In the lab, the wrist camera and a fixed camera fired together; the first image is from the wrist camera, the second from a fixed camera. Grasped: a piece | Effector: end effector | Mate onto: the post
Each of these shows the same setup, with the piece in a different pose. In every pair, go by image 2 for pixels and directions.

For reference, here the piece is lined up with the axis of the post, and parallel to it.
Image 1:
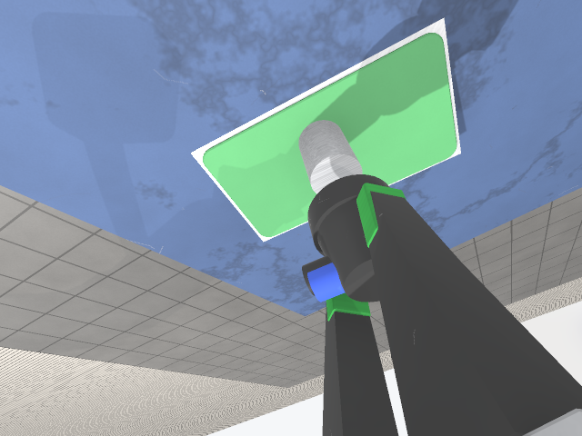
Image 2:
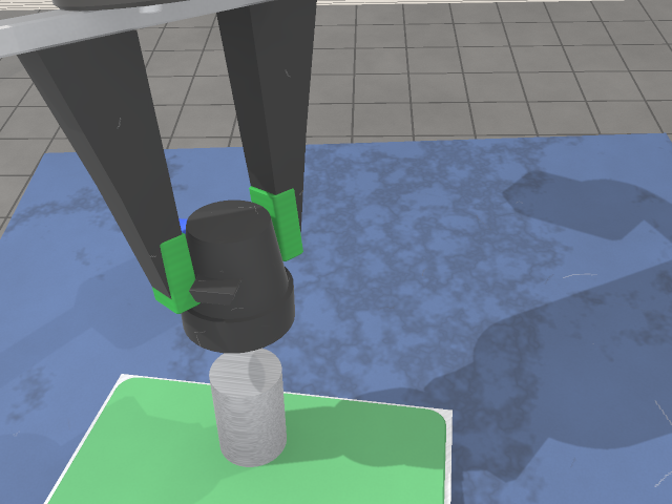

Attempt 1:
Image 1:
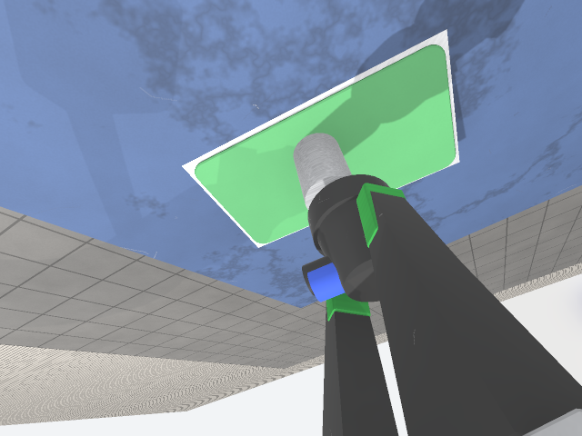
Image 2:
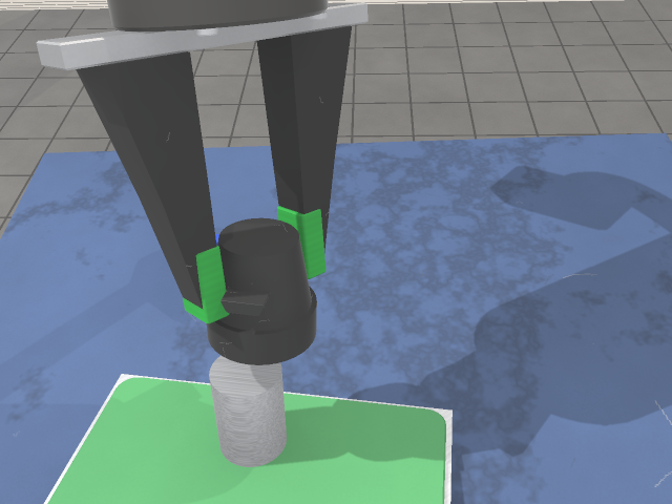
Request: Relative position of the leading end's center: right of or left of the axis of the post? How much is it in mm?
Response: Right, 7 mm

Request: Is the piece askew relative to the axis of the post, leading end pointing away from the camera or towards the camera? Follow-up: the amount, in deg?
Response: Towards, 3.3°
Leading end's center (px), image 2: (262, 330)
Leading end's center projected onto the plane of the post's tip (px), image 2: (265, 365)
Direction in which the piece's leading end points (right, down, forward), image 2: [-0.03, 0.86, 0.51]

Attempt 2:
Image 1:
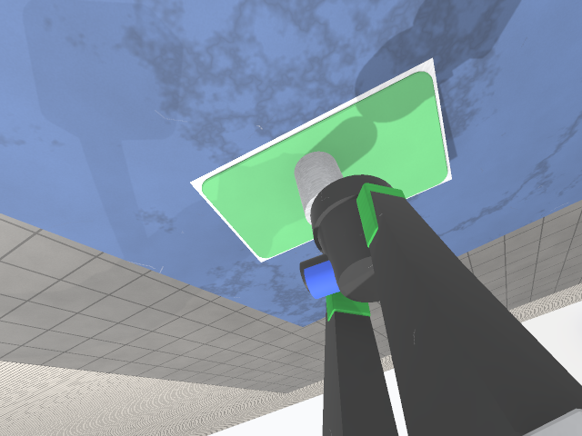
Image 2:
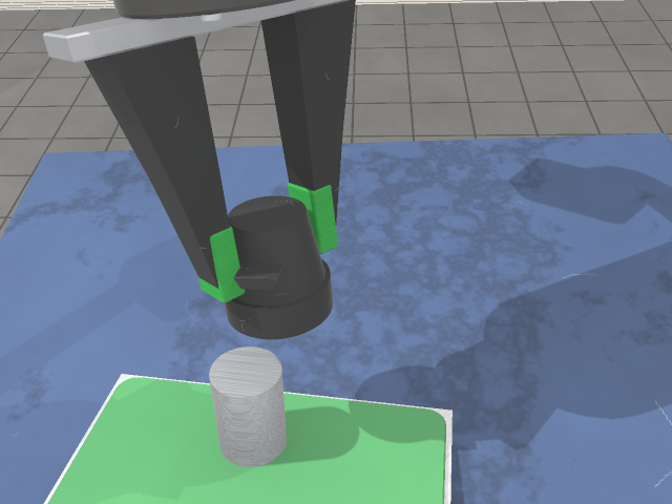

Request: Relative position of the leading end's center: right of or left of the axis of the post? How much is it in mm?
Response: Right, 13 mm

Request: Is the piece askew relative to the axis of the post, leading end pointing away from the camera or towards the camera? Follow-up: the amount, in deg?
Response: Towards, 4.0°
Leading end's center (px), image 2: (280, 307)
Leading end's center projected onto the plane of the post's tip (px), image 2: (283, 350)
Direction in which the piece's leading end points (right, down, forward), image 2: [0.07, 0.86, 0.51]

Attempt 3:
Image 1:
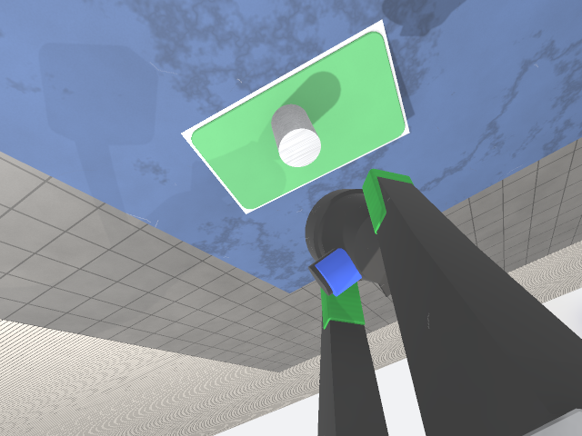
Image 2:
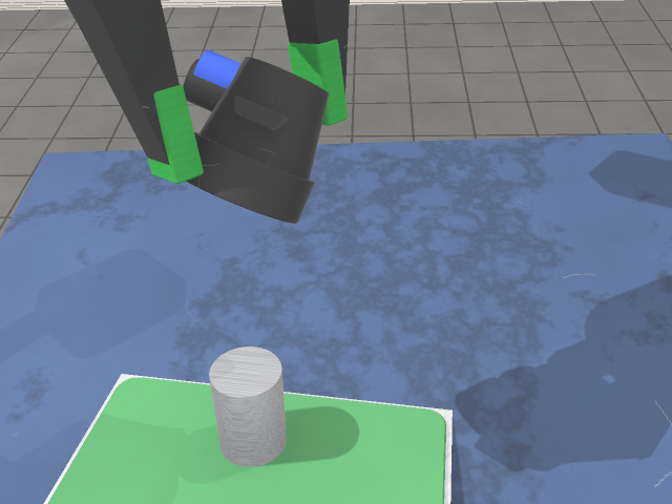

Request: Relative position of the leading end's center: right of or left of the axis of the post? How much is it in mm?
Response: Right, 3 mm

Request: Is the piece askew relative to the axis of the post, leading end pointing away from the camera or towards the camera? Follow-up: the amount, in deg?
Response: Towards, 22.3°
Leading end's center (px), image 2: (238, 198)
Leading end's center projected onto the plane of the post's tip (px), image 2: (256, 380)
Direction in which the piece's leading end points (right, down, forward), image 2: [-0.39, 0.91, 0.12]

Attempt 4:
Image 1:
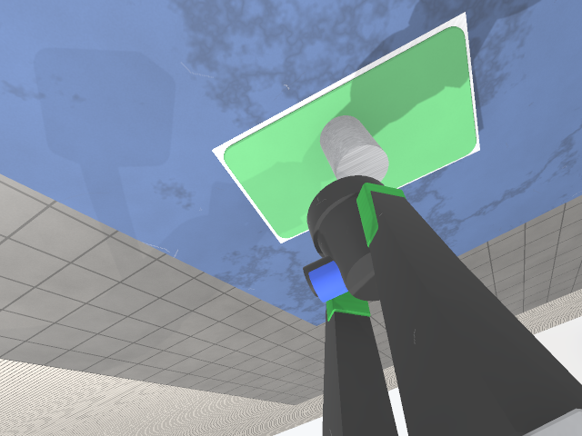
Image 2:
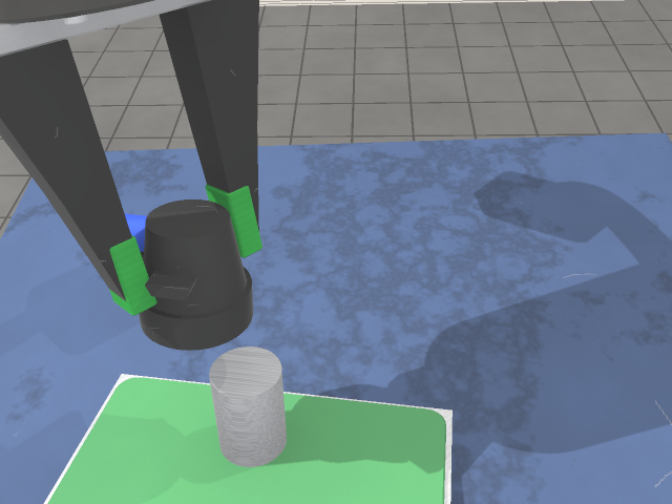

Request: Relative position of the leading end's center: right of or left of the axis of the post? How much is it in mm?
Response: Left, 13 mm

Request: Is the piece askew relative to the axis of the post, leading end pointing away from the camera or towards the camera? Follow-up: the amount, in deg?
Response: Towards, 1.6°
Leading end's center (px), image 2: (197, 315)
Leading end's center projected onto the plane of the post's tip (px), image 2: (205, 367)
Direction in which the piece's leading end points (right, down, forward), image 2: [-0.04, 0.85, 0.53]

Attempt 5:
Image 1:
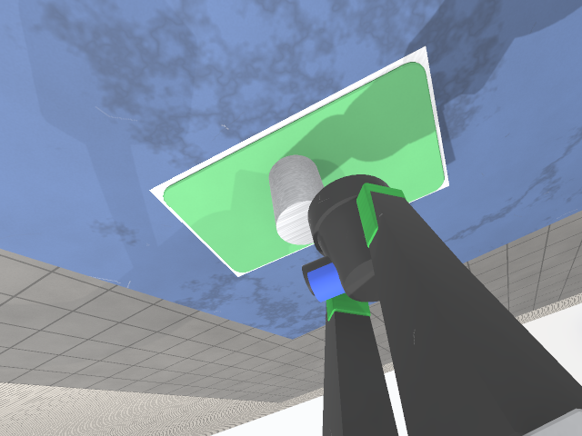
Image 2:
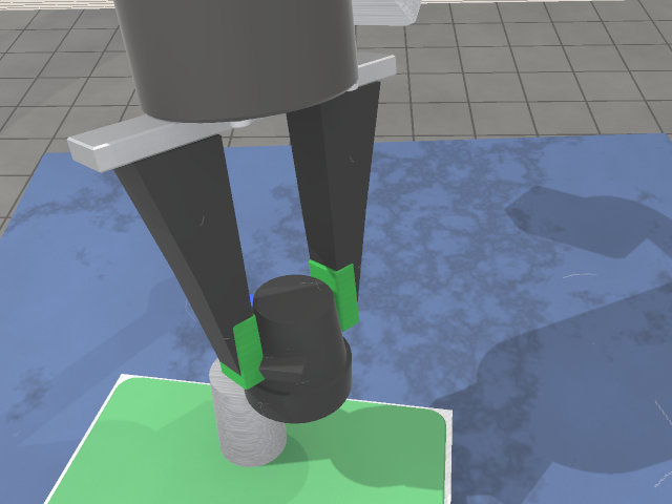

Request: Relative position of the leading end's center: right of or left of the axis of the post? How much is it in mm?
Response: Right, 17 mm

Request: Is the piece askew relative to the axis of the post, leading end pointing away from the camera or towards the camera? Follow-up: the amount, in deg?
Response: 0.0°
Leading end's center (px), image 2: (298, 383)
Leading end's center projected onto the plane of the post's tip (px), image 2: (298, 383)
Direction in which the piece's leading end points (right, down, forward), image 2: [0.00, 0.83, 0.56]
